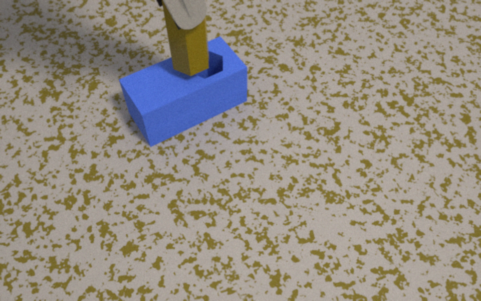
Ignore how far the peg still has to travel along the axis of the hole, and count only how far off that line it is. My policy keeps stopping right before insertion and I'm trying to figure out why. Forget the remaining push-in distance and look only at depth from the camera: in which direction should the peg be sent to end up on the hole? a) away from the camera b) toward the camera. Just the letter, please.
a
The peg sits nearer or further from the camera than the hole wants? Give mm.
Nearer, 4 mm.
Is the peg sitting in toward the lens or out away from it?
in
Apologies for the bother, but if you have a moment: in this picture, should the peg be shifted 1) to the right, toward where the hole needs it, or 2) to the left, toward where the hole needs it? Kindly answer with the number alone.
1
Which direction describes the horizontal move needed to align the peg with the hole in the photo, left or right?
Right
